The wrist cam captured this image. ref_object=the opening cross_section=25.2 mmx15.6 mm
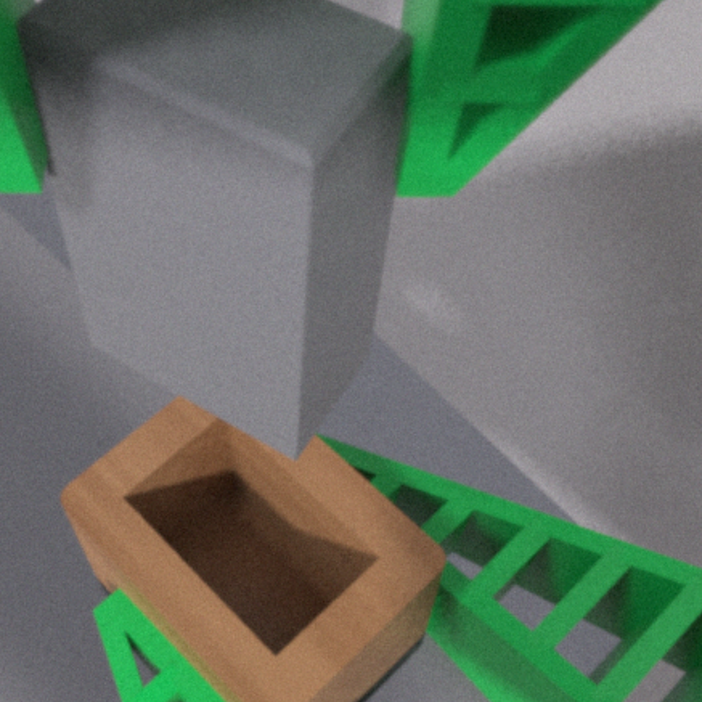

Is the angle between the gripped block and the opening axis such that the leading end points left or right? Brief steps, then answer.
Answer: Leading end at (230, 354)
30 mm back along its center line: (218, 127)
If it were straight, that would be at (202, 125)
The difference has a component of 16.2 px right
At about 14.19 px/mm, that's 16.2 / 14.19 = 1.1 mm
Its back end leans asin(1.1 / 30) = 2° that way, so its leading end points left
Final answer: left

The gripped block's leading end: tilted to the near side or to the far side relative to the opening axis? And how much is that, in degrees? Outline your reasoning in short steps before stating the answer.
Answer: Leading end at (230, 354)
30 mm back along its center line: (218, 127)
If it were straight, that would be at (202, 125)
The difference has a component of 3.1 px to the near side
At about 10.31 px/mm, that's 3.1 / 10.31 = 0.3 mm
Its back end leans asin(0.3 / 30) = 1° that way, so its leading end points to the far side
Final answer: far side, 1°

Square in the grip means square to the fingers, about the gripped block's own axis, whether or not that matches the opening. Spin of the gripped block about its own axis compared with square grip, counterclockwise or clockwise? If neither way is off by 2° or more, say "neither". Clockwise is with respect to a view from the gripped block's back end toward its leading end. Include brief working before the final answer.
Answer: Across its leading end, its midline runs from (139, 304) to (327, 407)
Square in the fingers, that would run from (118, 352) to (342, 355)
So it's rolled about 32° clockwise
Final answer: clockwise

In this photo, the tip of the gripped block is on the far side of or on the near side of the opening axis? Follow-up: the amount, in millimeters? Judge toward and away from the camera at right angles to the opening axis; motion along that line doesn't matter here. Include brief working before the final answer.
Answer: Leading end at (230, 354), opening at (248, 526)
Gap along the axis ≈ 24.4 mm
Pushed straight in, it lands at (244, 469)
Its miss has a component of 57.4 px to the far side
Scale that way ≈ 8.13 px/mm
Offset = 57.4 / 8.13 = 7.1 mm
Final answer: far side, 7.1 mm

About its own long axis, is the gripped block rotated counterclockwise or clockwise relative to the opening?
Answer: counterclockwise

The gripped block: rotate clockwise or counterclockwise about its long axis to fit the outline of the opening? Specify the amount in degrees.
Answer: clockwise, 14°

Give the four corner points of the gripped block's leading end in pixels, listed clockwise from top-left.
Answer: (173, 263), (359, 361), (293, 455), (102, 347)

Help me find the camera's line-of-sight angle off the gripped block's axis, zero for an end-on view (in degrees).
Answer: 32°
